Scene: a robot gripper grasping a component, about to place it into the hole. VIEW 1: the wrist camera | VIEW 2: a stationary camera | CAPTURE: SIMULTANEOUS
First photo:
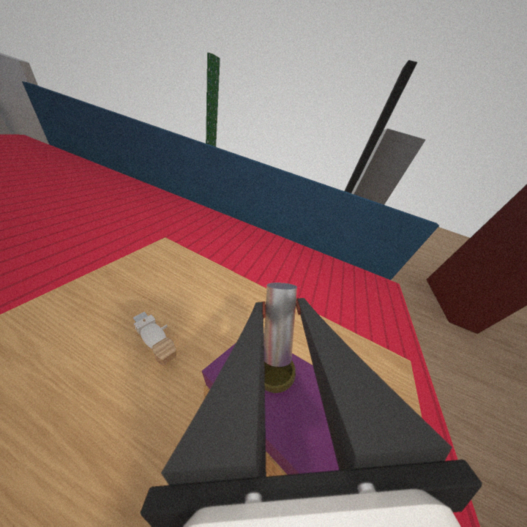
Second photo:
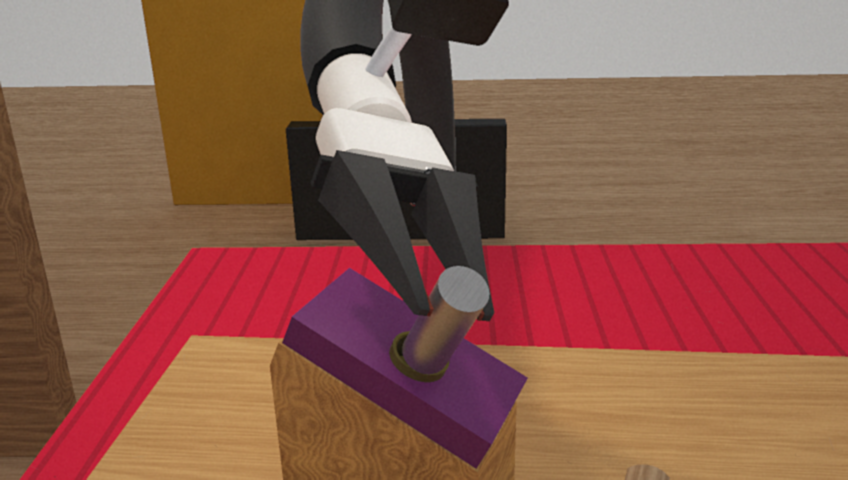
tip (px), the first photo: (277, 357)
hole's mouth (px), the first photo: (275, 369)
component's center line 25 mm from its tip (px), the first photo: (278, 331)
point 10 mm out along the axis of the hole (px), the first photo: (274, 361)
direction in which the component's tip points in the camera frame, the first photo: [-0.06, 0.99, 0.11]
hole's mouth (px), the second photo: (421, 352)
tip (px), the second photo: (425, 352)
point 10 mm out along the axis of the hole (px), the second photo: (427, 339)
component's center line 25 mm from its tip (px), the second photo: (438, 330)
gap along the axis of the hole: 0.65 cm
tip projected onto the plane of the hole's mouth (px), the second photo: (421, 360)
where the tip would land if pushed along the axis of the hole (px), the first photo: (277, 362)

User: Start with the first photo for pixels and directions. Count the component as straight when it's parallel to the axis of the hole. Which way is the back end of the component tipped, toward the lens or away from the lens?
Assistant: Away from the lens

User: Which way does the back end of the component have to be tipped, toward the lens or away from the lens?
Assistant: Toward the lens

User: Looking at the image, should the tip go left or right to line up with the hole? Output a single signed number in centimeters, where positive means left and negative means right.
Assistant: 0.23

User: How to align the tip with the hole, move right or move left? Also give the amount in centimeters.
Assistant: 0.23 cm left

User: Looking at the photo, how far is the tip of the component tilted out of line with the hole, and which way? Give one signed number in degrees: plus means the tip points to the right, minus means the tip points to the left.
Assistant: -9.3°

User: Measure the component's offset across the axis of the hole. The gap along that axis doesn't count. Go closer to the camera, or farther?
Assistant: Closer.

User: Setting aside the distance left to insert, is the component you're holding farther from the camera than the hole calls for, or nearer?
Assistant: Farther

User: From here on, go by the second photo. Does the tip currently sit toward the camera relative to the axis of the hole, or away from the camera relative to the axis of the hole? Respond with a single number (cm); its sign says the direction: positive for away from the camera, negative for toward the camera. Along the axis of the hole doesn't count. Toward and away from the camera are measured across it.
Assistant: -0.66

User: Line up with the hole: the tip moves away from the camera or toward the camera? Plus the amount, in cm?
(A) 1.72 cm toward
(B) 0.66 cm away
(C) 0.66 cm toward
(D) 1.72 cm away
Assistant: B

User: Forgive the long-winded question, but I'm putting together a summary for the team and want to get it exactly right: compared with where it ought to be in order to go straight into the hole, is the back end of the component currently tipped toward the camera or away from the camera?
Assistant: Toward

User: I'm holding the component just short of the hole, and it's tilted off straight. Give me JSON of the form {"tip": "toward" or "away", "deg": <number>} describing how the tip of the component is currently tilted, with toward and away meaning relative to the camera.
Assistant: {"tip": "away", "deg": 18.7}
